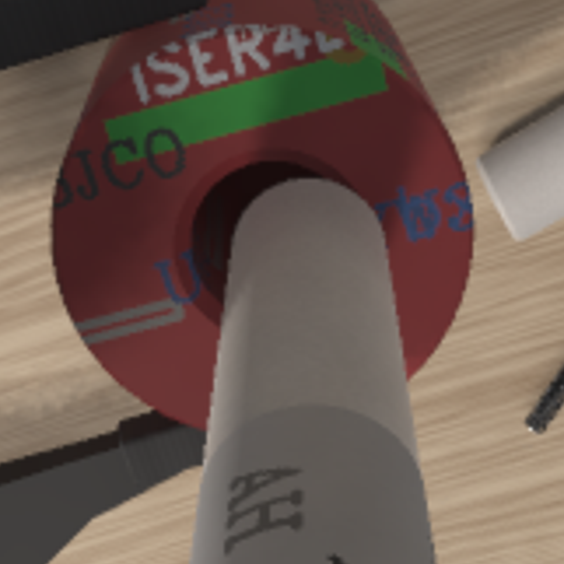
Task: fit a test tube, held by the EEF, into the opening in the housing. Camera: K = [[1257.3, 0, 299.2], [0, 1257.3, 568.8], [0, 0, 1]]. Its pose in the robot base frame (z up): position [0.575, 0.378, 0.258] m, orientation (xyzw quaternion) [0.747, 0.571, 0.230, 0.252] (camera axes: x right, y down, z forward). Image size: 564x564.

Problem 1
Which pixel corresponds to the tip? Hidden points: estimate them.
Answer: (308, 252)
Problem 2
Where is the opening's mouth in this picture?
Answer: (273, 249)
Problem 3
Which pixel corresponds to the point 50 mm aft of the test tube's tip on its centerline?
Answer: (311, 481)
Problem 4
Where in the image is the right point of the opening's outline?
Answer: (356, 240)
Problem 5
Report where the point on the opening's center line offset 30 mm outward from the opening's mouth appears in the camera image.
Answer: (282, 364)
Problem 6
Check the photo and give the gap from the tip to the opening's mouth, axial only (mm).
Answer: 1.2 mm
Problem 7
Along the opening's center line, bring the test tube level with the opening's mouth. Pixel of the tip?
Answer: (308, 248)
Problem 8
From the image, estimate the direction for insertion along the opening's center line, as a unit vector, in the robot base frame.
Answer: [0.10, -0.01, -0.99]
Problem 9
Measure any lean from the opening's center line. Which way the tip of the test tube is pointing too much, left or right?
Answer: It points too much to the right.
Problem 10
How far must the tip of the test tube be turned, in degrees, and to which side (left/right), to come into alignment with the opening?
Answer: 3 degrees, left
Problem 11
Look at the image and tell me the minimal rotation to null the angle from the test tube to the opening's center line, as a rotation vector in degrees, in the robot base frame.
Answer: [-3, 0, 0]
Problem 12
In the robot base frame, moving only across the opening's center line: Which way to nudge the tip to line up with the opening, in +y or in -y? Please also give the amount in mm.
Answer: -y, 3.7 mm
